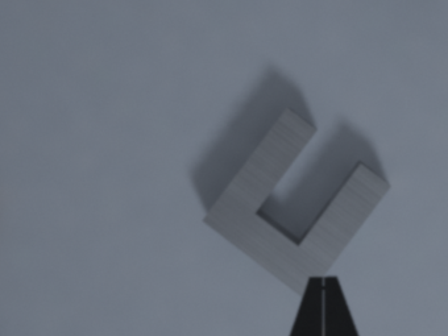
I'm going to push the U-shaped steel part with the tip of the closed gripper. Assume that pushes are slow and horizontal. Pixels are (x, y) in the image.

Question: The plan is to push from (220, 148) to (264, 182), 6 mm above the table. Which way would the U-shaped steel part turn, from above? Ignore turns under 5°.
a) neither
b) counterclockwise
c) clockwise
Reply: a

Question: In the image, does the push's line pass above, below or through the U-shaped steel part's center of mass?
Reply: Through it

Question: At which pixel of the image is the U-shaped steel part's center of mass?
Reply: (292, 207)
